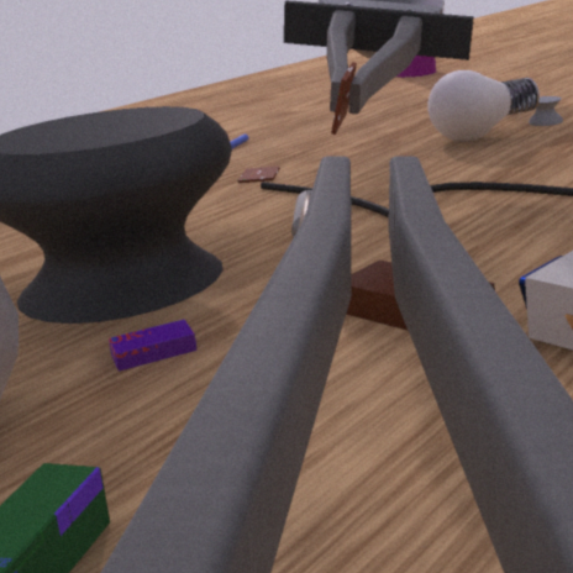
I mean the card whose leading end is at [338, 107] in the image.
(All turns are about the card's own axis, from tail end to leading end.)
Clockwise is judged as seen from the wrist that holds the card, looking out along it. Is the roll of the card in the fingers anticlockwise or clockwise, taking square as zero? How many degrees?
anticlockwise, 7.2 degrees
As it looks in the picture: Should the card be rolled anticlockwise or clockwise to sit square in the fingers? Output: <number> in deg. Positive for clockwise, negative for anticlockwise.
-7.2
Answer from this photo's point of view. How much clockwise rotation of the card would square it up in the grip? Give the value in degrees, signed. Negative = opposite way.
-7.2
